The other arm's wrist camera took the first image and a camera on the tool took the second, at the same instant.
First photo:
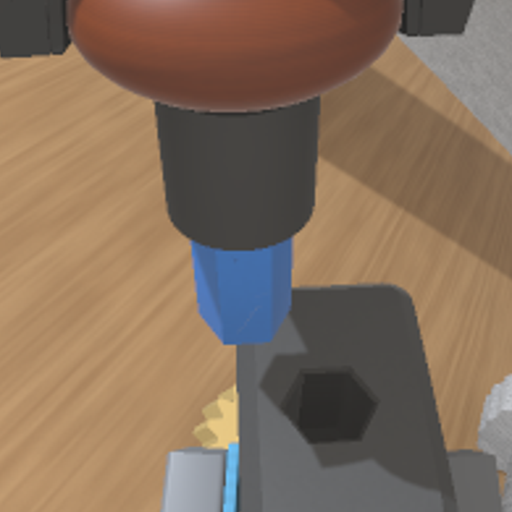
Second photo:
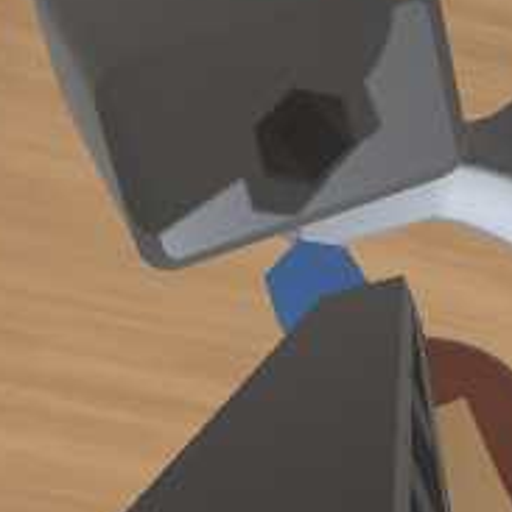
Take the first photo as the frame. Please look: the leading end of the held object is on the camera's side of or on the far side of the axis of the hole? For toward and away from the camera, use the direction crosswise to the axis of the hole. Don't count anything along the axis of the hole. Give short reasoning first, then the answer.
The first photo: tip at (244, 313), hole at (330, 404)
The second photo: tip at (309, 280), hole at (305, 138)
Let g be the gap along the axis, d the offset away from the first photo's camera, and s the offset to the right in the first photo
s ≈ -9.8 mm
In the first photo it looks 7.6 mm out along the axis: 0.47 g + 0.88 d + 0.12 s = 7.6
In the second photo it looks 10.2 mm out along the axis: 0.43 g - 0.5 d - 0.75 s = 10.2
Solving: g = 11.2 mm, d = 4.0 mm
=> Far side
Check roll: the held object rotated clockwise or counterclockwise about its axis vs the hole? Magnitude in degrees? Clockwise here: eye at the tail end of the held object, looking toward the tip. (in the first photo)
Counterclockwise, 2°
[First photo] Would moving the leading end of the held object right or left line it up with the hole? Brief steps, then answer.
Tip at (244, 313), hole at (330, 404)
Gap along the axis ≈ 11.3 mm
Pushed straight in, it lands at (246, 368)
Its miss has a component of 86.5 px left
Scale that way ≈ 8.85 px/mm
Offset = 86.5 / 8.85 = 9.8 mm
=> Right
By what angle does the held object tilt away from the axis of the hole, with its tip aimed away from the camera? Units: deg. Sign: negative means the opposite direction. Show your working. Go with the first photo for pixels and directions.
Tip at (244, 313)
30 mm back along its center line: (236, 60)
If it were straight, that would be at (240, 73)
The difference has a component of 13.9 px away from the camera
At about 7.78 px/mm, that's 13.9 / 7.78 = 1.8 mm
Its tail end leans asin(1.8 / 30) = 3° that way, so its tip points towards the camera
=> -3
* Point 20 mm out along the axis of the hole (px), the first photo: (348, 302)
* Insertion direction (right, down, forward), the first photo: [-0.02, 0.78, 0.63]
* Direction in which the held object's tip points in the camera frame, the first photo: [0.00, 0.82, 0.58]
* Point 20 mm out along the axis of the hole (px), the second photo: (372, 210)
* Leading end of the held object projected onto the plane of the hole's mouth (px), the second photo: (276, 235)
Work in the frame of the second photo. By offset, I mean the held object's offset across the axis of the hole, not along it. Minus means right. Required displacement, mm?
-3.2 mm
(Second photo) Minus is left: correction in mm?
3.2 mm
